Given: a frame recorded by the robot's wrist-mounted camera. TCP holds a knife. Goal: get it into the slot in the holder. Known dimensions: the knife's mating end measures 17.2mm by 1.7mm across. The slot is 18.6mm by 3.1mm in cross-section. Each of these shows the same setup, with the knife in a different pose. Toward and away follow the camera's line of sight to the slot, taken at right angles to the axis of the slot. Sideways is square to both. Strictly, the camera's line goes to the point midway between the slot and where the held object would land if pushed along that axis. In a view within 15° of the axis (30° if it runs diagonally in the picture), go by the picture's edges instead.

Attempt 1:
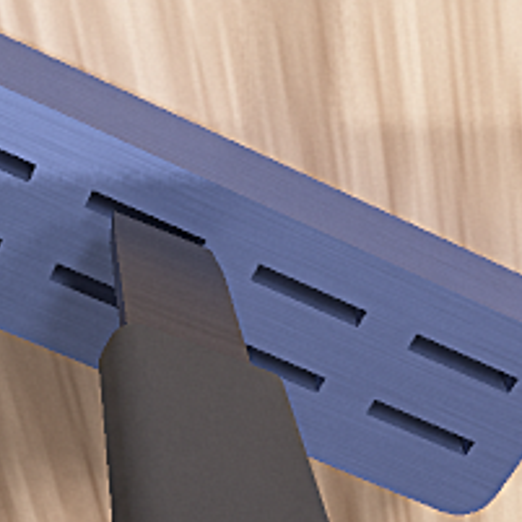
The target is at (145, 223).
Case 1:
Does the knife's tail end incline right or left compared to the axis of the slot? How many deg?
7 degrees right

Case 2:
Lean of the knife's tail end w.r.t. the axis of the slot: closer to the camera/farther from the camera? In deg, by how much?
2 degrees farther

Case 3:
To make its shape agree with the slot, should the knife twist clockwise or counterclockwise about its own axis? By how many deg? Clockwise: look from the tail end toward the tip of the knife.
1 degree counterclockwise
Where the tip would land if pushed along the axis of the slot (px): (163, 225)

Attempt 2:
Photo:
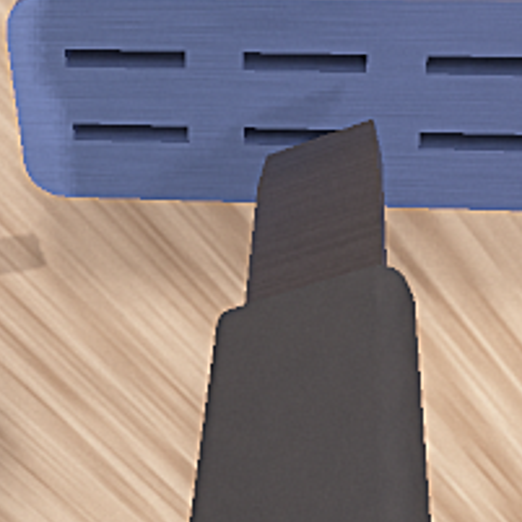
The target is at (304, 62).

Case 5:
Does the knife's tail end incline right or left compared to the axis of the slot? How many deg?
0 degrees

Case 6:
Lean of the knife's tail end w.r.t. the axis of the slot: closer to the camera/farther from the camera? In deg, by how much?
1 degree farther

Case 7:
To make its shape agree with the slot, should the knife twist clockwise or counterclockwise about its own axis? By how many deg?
24 degrees clockwise

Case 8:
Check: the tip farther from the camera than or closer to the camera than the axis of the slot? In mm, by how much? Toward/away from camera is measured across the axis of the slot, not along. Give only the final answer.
2 mm farther
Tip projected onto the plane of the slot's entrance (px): (322, 75)

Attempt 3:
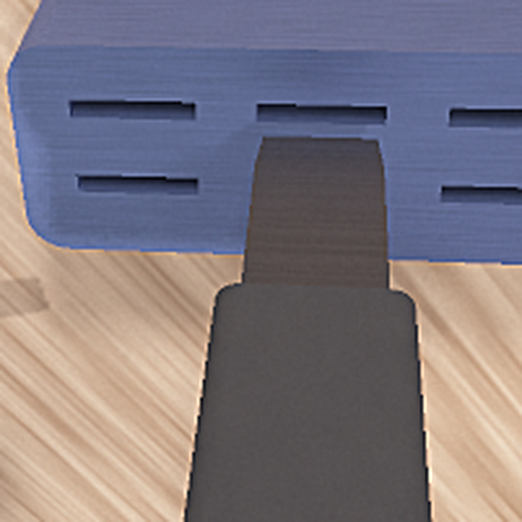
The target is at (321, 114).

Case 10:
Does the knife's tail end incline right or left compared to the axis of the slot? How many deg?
0 degrees

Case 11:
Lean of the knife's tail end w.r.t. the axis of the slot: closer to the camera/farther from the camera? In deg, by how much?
0 degrees

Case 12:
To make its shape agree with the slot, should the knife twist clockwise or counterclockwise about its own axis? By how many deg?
0 degrees

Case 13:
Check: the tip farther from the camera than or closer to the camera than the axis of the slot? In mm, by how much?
0 mm
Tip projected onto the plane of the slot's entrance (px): (321, 114)

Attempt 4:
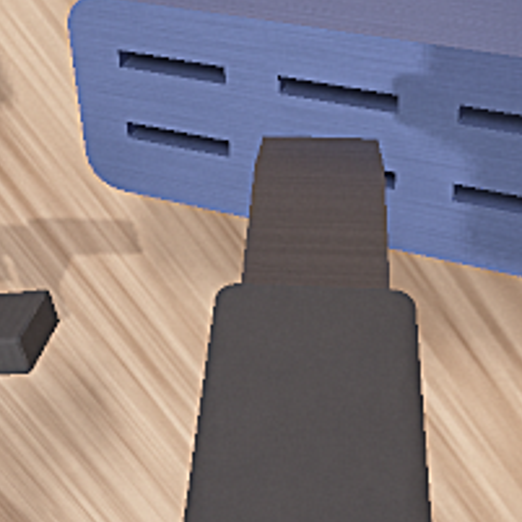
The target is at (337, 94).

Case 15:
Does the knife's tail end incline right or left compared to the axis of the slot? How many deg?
17 degrees right

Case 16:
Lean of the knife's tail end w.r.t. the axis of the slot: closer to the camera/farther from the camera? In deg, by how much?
10 degrees closer

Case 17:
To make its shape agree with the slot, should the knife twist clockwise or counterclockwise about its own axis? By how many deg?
2 degrees counterclockwise
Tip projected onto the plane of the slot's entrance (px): (350, 98)

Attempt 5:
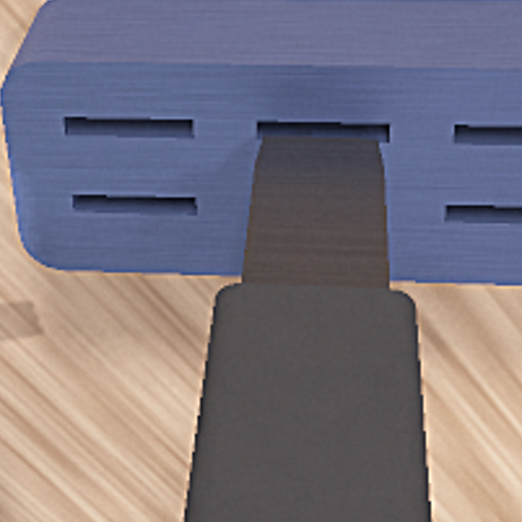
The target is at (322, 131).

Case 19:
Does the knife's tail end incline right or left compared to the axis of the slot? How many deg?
0 degrees

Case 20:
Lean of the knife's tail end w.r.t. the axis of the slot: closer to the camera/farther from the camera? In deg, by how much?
1 degree farther

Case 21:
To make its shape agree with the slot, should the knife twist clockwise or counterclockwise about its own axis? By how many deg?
0 degrees

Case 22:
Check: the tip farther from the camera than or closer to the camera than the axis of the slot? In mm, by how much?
0 mm
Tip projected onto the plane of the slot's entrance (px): (320, 133)

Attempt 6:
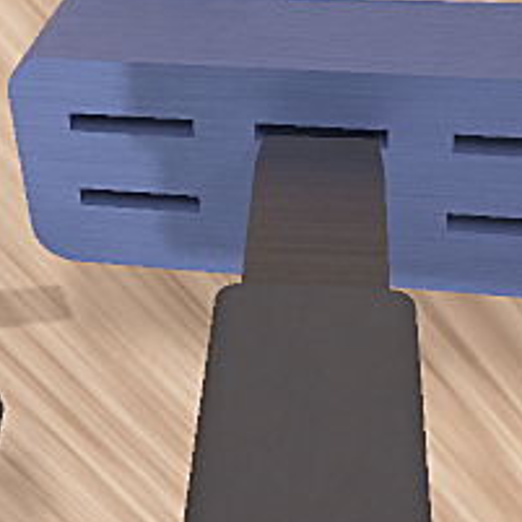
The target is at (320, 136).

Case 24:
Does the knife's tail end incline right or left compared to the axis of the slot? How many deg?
6 degrees right

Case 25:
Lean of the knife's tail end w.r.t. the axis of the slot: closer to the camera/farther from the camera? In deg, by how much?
1 degree closer

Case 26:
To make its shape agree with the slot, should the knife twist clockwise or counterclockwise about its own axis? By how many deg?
2 degrees counterclockwise

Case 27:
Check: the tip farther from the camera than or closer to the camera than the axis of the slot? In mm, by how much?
0 mm
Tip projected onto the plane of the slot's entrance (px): (321, 136)

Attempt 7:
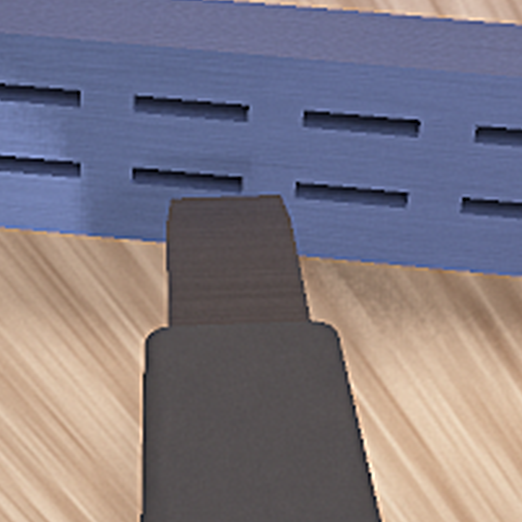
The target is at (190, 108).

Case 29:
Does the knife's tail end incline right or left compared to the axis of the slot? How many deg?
7 degrees right

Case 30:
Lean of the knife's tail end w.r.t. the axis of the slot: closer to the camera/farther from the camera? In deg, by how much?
2 degrees closer

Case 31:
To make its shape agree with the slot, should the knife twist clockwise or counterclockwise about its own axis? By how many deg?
4 degrees clockwise

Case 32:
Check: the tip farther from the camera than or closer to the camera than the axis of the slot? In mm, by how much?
1 mm farther
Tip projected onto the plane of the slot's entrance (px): (237, 124)
